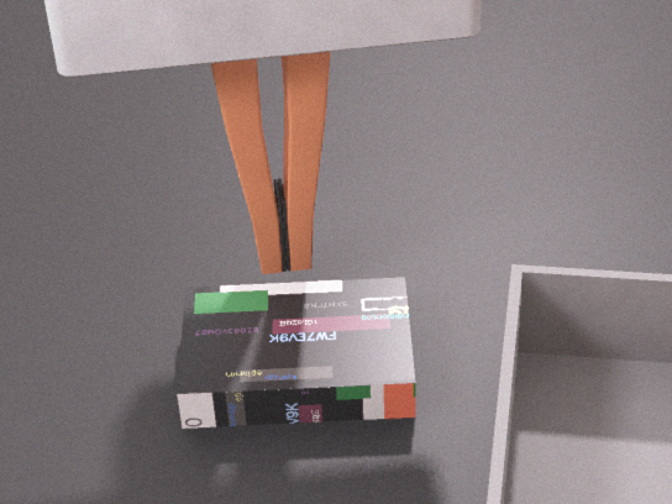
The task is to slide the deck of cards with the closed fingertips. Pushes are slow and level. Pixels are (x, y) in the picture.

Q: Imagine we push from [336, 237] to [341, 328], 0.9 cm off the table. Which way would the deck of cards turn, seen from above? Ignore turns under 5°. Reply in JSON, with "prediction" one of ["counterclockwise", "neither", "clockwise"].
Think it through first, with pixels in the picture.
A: In the picture, it goes mostly down.
The center of mass is at [297, 350].
The push's line passes right of the center of mass.
Pushing down, right of the center of mass, turns it clockwise.
Answer: {"prediction": "clockwise"}
